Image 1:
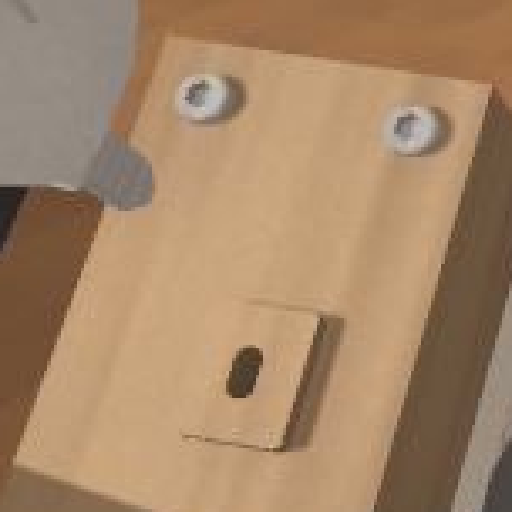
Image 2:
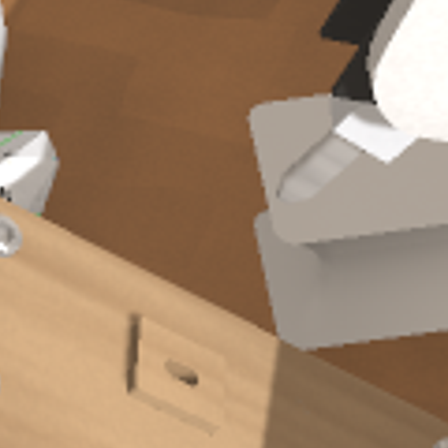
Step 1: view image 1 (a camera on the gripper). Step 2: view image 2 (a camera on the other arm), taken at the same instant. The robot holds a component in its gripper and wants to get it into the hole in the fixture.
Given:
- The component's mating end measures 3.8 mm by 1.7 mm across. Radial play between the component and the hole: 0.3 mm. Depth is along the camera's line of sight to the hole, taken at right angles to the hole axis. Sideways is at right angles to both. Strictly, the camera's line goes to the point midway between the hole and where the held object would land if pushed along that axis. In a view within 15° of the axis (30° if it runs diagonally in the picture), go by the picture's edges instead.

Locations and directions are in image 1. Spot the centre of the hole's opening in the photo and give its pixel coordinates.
(244, 372)
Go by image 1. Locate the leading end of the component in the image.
(148, 195)
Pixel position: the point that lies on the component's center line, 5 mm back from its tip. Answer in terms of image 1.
(111, 168)
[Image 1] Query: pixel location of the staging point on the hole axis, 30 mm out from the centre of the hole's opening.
(26, 263)
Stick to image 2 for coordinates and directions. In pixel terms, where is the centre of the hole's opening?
(182, 371)
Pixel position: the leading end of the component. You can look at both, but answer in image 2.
(282, 199)
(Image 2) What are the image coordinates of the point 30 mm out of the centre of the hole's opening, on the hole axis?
(371, 224)
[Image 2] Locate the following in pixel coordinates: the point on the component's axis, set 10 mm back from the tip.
(350, 137)
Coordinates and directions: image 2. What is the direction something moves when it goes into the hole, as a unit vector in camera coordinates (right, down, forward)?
[-0.58, 0.56, 0.59]
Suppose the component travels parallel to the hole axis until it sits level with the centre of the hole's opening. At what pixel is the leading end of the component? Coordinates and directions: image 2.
(131, 325)
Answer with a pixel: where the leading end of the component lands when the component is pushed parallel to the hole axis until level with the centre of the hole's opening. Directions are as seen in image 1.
(303, 298)
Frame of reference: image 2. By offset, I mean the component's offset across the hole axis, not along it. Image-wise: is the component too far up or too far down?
Too far up
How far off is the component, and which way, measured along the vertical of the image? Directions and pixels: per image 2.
7.1 mm toward the top
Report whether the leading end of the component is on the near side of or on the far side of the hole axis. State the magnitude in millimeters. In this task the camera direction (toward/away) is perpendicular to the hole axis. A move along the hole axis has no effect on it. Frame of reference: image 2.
near side, 1.7 mm
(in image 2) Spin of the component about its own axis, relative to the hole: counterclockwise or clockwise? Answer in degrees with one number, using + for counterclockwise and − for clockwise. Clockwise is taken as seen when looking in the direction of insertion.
-1
